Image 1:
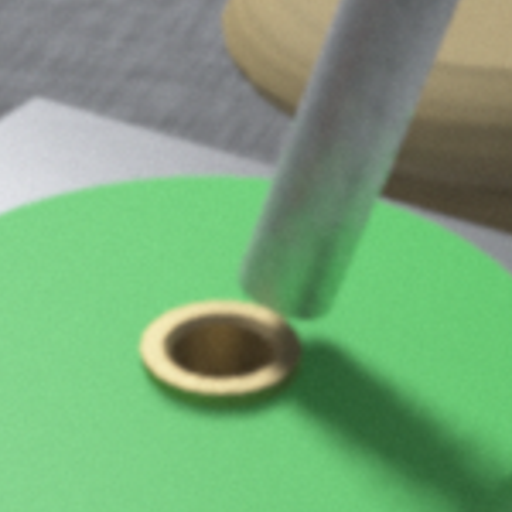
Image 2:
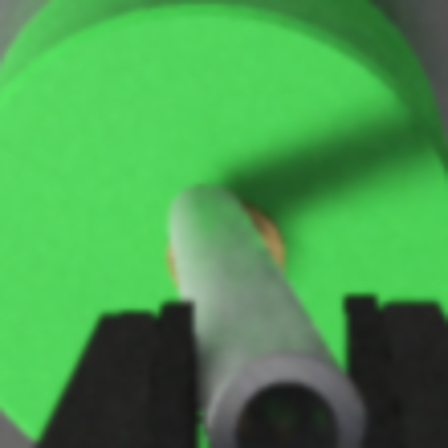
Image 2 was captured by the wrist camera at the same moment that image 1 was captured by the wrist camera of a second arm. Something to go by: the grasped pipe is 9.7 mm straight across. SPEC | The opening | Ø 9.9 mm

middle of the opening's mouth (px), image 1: (222, 345)
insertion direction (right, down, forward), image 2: [0.01, -0.21, 0.98]
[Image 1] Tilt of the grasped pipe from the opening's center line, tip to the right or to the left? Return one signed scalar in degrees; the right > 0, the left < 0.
-18
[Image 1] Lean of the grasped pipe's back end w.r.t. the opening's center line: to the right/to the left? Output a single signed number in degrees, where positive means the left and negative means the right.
-18
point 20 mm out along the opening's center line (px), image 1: (221, 159)
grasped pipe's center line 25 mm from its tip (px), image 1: (374, 61)
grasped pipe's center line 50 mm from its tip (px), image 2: (224, 270)
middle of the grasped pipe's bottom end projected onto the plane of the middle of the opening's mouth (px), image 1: (283, 322)
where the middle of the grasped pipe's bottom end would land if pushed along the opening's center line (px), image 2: (206, 209)
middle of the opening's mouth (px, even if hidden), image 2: (225, 257)
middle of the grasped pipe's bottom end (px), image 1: (284, 290)
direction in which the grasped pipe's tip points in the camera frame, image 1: [-0.28, 0.79, 0.54]
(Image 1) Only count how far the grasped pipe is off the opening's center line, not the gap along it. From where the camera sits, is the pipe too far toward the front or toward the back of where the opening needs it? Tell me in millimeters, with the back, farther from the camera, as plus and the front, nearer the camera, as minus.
+4.1 mm
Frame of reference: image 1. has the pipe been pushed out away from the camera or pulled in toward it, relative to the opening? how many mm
pushed out away from the camera, 4.1 mm
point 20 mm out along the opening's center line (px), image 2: (222, 327)
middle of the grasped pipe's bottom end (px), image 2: (205, 220)
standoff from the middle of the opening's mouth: 3.7 mm
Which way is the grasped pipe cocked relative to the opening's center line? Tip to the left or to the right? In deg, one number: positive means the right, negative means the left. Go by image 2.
-3
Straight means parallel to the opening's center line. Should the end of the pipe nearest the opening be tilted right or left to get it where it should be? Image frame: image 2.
right
